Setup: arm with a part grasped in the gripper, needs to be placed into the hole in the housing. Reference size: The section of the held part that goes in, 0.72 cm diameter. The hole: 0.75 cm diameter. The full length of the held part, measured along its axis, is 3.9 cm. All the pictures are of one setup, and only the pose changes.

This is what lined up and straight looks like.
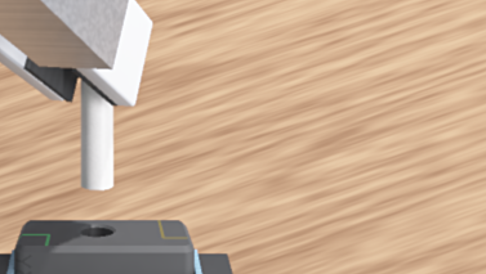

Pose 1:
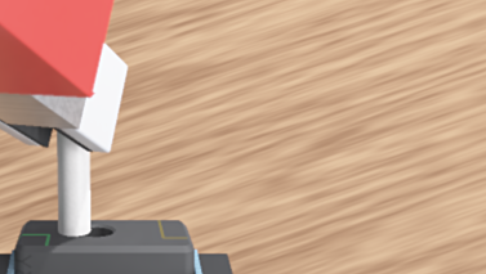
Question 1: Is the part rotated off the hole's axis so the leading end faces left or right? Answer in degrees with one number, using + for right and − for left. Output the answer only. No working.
+1

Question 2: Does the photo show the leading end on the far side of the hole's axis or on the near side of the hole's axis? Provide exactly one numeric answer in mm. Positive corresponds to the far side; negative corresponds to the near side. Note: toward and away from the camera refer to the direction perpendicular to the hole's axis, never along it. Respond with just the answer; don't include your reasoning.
-1

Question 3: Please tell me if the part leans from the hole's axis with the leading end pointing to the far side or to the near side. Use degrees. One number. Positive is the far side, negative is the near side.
0

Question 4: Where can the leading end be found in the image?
(74, 230)

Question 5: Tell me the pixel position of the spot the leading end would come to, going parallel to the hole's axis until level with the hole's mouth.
(74, 231)

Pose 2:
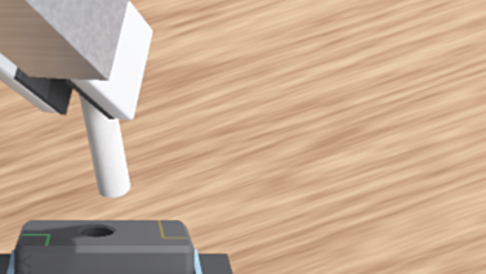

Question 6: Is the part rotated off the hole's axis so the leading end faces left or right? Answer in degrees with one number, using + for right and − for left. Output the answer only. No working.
+9

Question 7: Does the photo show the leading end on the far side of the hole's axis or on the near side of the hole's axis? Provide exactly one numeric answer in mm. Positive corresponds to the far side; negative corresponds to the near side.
0

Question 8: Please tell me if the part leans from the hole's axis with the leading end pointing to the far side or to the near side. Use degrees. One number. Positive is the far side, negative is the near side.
+19

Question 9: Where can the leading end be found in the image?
(113, 187)

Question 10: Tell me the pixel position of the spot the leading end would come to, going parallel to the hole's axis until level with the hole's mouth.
(113, 230)

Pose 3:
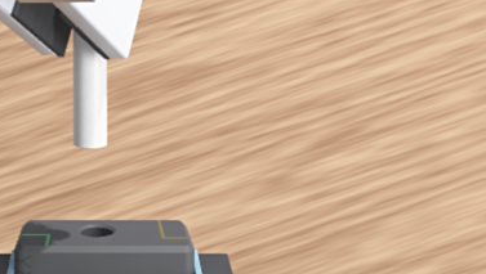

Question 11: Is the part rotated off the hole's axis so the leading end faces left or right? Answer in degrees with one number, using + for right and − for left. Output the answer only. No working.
0

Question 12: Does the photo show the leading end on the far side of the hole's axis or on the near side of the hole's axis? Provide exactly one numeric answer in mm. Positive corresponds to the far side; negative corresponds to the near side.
-6

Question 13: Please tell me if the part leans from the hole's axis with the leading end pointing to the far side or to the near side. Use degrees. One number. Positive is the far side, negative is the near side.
0

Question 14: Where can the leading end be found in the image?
(89, 144)

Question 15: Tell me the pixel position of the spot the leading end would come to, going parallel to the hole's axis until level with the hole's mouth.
(89, 239)

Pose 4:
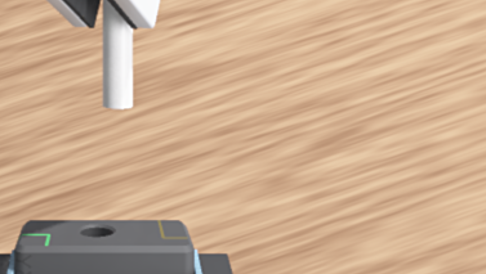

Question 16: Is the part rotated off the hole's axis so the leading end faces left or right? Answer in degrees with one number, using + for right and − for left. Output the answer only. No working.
0

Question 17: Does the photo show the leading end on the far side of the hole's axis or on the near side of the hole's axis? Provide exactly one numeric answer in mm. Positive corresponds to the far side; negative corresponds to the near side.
+10

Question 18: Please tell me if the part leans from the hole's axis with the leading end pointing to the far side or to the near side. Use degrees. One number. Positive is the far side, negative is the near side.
0

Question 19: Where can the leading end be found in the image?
(117, 106)

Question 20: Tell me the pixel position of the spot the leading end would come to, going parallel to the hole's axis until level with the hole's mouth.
(117, 215)
